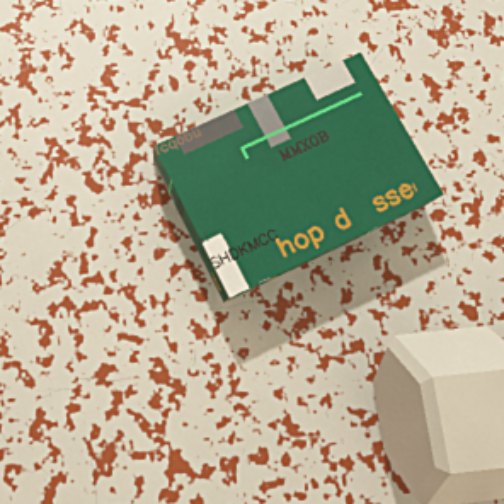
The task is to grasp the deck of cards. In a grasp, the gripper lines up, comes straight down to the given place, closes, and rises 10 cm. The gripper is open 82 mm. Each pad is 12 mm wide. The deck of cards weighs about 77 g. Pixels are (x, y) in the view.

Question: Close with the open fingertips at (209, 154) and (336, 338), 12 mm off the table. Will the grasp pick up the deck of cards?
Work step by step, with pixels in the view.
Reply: Way in: a finger hits the deck of cards at (197, 157).
Answer: No.
